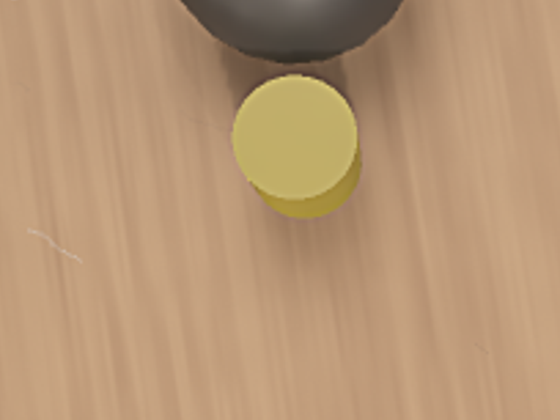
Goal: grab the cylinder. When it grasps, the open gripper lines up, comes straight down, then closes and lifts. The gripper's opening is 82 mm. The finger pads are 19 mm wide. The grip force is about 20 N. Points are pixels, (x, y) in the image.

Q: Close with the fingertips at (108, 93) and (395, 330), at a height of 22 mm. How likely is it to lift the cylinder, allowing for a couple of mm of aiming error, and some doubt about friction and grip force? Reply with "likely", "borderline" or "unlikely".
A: borderline
